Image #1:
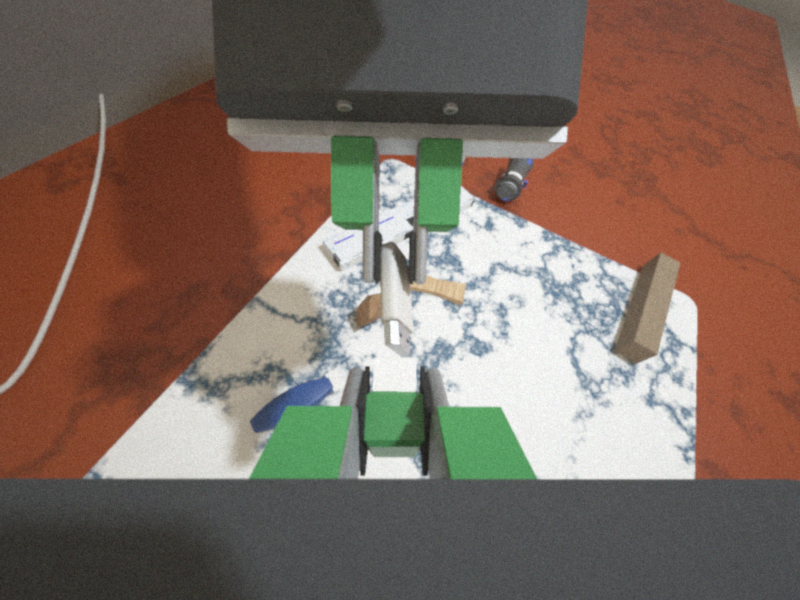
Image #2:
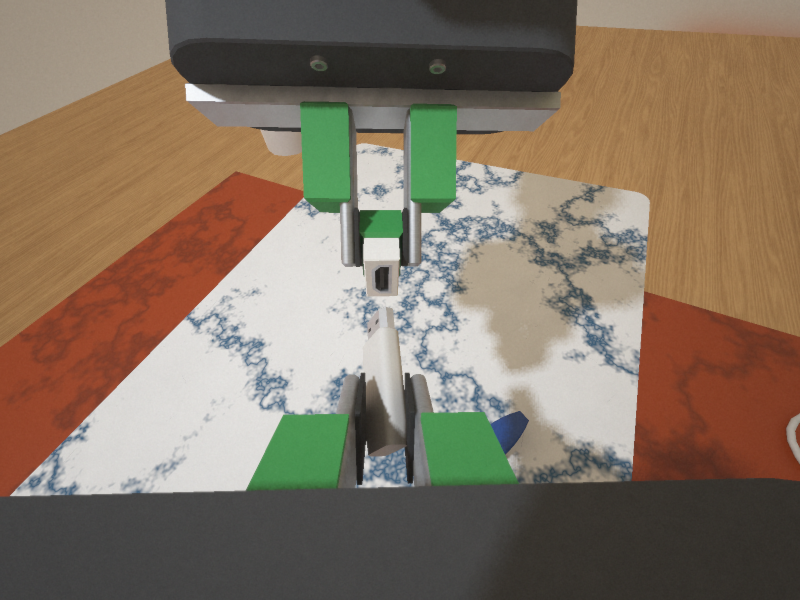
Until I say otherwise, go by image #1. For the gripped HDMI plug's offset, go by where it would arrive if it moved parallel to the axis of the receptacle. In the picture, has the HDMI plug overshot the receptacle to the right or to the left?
It has overshot to the right.
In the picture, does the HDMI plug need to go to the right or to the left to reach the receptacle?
It needs to go to the left.
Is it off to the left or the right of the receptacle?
right
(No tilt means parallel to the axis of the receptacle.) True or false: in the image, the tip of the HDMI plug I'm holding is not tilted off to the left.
True
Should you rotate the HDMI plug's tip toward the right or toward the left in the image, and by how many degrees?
Toward the left, 2.8°
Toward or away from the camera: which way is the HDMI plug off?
Away from the camera
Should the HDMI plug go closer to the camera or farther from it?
Closer
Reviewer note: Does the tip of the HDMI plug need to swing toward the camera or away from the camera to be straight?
The tip needs to swing 1.9° toward the camera.
